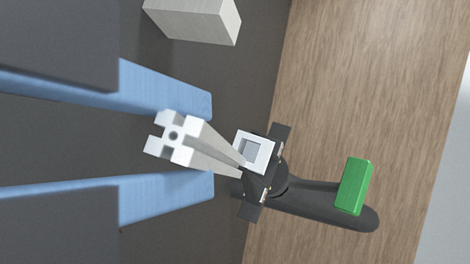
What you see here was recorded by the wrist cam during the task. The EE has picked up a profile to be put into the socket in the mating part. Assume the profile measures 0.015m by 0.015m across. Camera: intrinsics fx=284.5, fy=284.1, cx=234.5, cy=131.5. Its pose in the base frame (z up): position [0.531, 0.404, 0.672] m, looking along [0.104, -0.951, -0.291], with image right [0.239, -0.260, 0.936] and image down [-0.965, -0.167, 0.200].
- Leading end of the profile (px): (234, 165)
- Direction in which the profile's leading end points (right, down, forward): [0.14, 0.19, 0.97]
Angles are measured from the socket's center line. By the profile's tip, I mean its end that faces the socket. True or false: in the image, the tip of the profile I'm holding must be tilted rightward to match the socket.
True
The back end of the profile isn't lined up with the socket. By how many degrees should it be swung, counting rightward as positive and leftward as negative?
-6°
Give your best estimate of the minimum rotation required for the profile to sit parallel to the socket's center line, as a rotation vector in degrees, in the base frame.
[-6, 0, 3]
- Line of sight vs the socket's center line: 13°
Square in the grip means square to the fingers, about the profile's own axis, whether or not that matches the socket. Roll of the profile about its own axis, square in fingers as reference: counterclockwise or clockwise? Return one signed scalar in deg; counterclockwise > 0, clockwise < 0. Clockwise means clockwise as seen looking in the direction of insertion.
-20
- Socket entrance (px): (247, 150)
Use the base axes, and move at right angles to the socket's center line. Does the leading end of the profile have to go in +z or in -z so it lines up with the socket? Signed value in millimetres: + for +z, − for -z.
+7.2
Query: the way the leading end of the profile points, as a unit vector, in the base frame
[-0.05, -0.99, -0.11]
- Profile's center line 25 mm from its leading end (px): (228, 163)
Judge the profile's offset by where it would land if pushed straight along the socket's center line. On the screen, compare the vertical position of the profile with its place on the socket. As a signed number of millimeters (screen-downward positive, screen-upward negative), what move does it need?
-11.7 mm
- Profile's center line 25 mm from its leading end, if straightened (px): (225, 164)
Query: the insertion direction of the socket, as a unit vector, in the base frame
[0.00, -1.00, -0.02]
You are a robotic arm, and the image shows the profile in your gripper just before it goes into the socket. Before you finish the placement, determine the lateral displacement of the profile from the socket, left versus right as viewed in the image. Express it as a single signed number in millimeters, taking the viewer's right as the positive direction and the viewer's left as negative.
-10.4 mm
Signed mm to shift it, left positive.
-10.4 mm
